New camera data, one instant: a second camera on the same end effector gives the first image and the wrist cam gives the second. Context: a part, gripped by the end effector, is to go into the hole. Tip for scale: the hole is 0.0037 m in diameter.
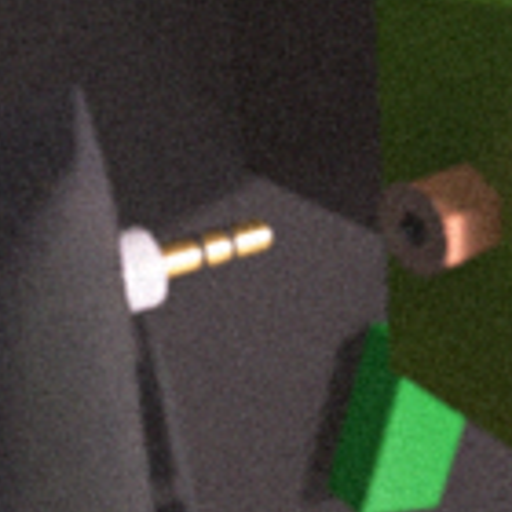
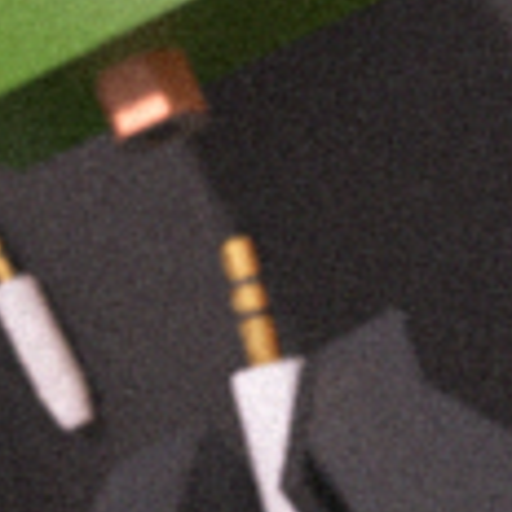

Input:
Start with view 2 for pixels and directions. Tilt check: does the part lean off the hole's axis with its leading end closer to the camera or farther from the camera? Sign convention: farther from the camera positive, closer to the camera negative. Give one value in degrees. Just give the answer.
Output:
0
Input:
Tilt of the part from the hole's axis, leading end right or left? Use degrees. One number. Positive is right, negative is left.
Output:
7
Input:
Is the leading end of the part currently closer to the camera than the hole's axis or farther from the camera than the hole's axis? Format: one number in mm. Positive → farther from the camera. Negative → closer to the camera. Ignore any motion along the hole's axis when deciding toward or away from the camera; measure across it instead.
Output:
9
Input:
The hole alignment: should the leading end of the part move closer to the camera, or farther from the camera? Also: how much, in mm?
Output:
Closer, 9 mm
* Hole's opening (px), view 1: x=412, y=229
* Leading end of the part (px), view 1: x=262, y=232
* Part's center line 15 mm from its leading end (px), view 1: x=135, y=268
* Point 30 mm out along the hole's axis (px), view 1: x=141, y=339
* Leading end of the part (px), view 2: x=235, y=240
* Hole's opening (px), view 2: x=164, y=132
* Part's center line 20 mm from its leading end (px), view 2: x=283, y=424
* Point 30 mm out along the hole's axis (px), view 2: x=280, y=417
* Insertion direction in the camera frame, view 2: [-0.38, -0.92, 0.04]
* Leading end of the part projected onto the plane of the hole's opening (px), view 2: x=196, y=146
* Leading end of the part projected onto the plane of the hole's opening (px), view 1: x=349, y=198
